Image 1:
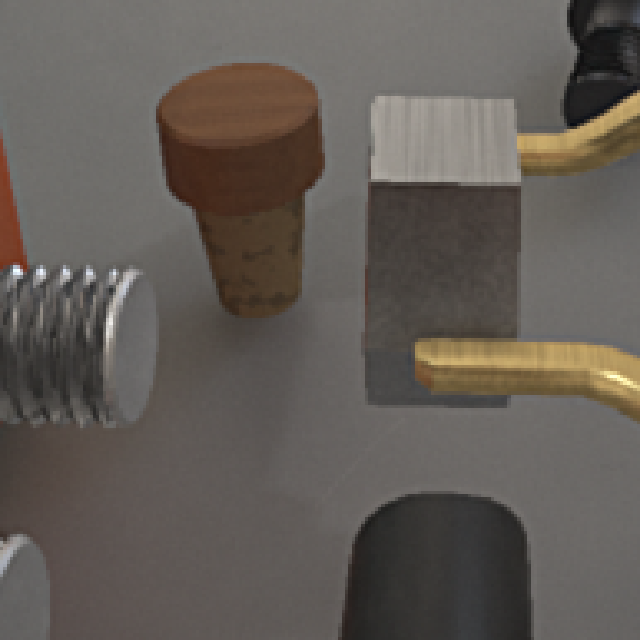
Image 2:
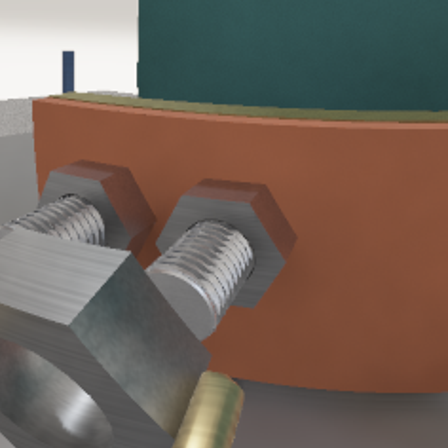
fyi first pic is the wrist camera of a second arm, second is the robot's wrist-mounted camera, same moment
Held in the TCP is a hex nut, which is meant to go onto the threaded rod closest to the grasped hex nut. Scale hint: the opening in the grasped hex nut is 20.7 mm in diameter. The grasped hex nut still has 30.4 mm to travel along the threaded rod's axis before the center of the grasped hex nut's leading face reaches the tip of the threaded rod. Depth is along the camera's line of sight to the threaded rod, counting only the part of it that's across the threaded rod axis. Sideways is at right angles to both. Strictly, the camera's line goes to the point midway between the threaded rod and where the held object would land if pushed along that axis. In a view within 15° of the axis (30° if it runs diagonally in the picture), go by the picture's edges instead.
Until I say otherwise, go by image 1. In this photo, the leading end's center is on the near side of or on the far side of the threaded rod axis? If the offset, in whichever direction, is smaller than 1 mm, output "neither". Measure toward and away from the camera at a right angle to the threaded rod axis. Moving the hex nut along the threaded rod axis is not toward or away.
near side

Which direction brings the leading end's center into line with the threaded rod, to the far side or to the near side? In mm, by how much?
far side, 7.1 mm

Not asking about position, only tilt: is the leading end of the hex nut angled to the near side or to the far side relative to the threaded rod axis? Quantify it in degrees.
near side, 7 degrees

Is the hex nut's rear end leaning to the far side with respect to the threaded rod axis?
yes
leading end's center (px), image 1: [370, 249]
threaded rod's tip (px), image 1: [137, 347]
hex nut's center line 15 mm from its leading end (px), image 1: [494, 252]
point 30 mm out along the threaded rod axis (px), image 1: [372, 353]
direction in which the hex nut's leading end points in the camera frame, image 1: [-1.00, -0.02, 0.00]
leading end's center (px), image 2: [92, 330]
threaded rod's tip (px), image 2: [171, 309]
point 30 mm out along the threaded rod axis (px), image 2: [100, 392]
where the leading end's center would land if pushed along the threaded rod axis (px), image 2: [174, 253]
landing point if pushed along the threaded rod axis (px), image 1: [126, 245]
